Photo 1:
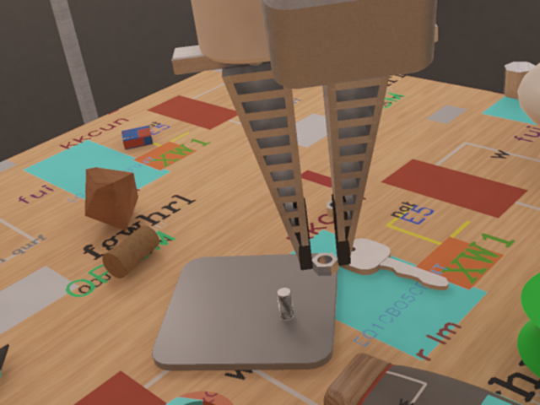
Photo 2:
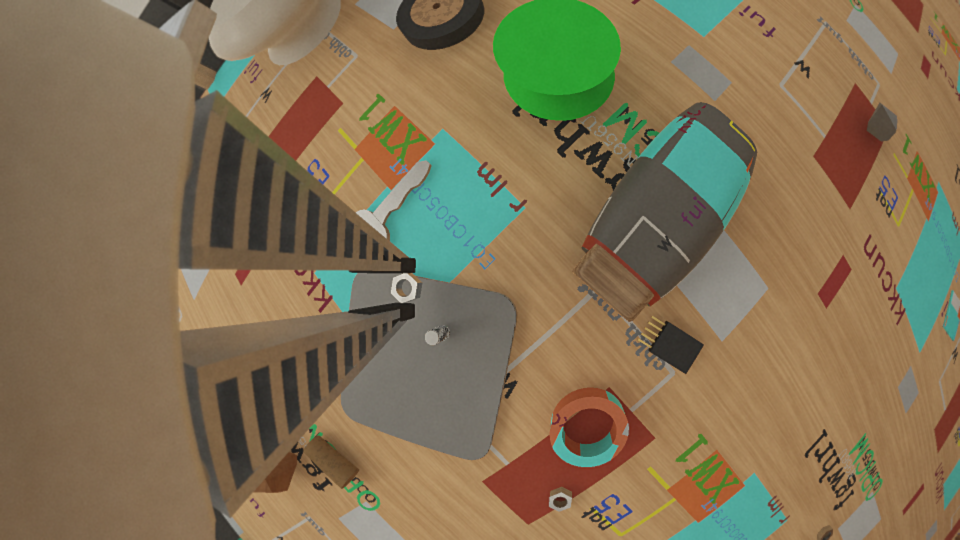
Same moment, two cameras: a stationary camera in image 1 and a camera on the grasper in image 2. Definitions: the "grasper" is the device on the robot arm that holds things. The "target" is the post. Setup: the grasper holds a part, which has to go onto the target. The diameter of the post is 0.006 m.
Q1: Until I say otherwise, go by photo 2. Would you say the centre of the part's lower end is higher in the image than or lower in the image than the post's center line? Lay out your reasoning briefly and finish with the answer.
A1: Leading end at [409, 287], post at [431, 338]
Gap along the axis ≈ 3.3 mm
Pushed straight on, it lands at [413, 287]
Its miss has a component of 53.9 px toward the top of the picture
Scale that way ≈ 2.69 px/mm
Offset = 53.9 / 2.69 = 20.0 mm
=> higher
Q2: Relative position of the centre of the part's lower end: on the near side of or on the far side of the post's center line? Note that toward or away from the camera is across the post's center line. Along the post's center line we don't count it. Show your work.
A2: Photo 2: leading end at [409, 287], post at [431, 338]
Photo 1: leading end at [325, 269], post at [283, 291]
Let g be the gap along the axis, d the offset away from photo 2's camera, and s the offset downward in photo 2
s ≈ -20.0 mm
In photo 2 it looks -0.6 mm out along the axis: 0.4 g + 0.9 d + 0.17 s = -0.6
In photo 1 it looks 6.9 mm out along the axis: 0.79 g + 0.59 d - 0.16 s = 6.9
Solving: g = 3.5 mm, d = 1.5 mm
=> far side
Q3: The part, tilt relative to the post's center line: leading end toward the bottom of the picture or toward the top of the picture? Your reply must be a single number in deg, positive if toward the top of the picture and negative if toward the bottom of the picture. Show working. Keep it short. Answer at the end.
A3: Leading end at [409, 287]
10 mm back along its center line: [397, 288]
If it were straight, that would be at [397, 288]
The difference has a component of 0.1 px toward the top of the picture
At about 2.94 px/mm, that's 0.1 / 2.94 = 0.0 mm
Its back end leans asin(0.0 / 10) = 0° that way
=> 0
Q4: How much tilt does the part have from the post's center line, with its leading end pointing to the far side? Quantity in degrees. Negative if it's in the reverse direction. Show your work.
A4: If it were straight, the part would be seen about 25° from end-on
It's seen about 25° from end-on
Its back end leans 25 - 25 = 0°
=> 0
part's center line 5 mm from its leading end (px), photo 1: [324, 259]
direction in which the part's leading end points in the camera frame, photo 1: [0.11, 0.85, 0.51]
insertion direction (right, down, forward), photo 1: [0.11, 0.85, 0.51]
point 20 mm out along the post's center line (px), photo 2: [408, 348]
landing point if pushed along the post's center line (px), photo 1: [326, 275]
